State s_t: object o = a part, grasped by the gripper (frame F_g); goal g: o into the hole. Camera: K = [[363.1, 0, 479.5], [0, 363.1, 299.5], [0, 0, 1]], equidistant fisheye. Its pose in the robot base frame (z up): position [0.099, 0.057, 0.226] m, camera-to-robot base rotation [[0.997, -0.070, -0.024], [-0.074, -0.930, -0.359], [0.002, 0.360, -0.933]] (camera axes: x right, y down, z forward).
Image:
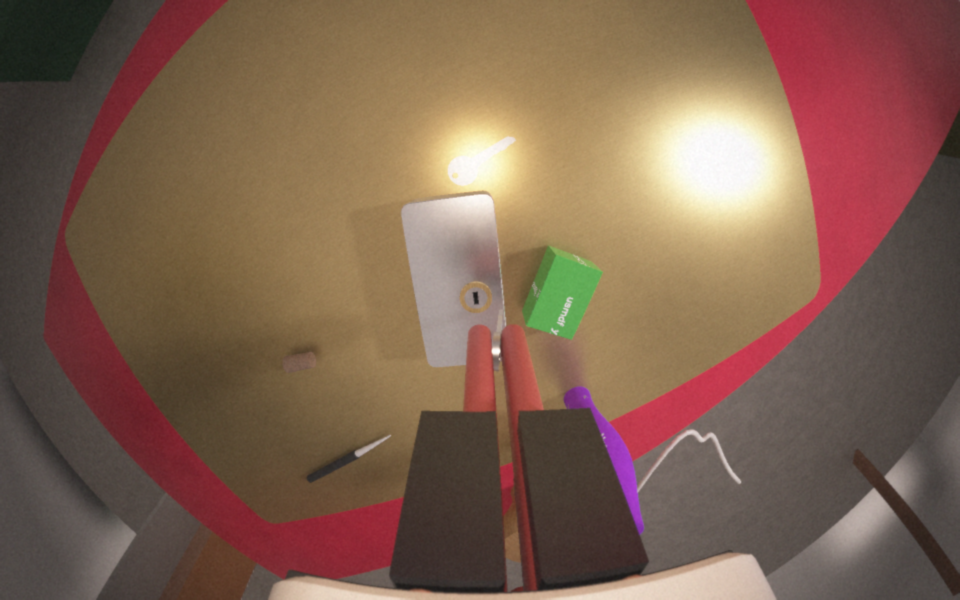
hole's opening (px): (475, 298)
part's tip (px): (501, 311)
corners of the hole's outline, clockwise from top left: (472, 292), (477, 291), (479, 304), (474, 304)
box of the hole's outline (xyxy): [472, 291, 479, 304]
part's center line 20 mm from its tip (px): (498, 331)
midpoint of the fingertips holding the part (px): (496, 342)
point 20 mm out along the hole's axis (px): (475, 311)
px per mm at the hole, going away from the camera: 1.6
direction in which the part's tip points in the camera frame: [0.11, -0.48, 0.87]
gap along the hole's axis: 10.6 mm
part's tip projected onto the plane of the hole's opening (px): (500, 303)
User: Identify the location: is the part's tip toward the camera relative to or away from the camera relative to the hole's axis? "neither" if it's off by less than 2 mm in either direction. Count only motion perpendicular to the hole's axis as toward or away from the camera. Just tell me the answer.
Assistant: away
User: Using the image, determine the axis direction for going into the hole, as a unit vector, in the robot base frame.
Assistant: [0.00, 0.00, -1.00]
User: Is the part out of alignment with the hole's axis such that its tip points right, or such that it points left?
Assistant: right
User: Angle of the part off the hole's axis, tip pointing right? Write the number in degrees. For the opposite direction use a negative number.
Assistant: +7
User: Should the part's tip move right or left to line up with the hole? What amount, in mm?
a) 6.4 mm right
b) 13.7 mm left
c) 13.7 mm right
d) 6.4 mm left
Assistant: b
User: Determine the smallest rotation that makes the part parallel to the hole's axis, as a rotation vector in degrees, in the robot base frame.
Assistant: [-7, 7, 0]
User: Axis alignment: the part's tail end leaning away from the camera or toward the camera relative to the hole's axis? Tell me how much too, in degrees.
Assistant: 7 degrees away
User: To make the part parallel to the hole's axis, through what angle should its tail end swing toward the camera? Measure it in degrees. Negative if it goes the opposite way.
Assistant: +7
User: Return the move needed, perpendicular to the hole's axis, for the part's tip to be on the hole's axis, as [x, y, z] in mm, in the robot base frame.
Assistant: [-13.7, 4.6, 0.0]
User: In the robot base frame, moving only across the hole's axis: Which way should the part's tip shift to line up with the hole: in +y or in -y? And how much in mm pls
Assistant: 4.6 mm +y
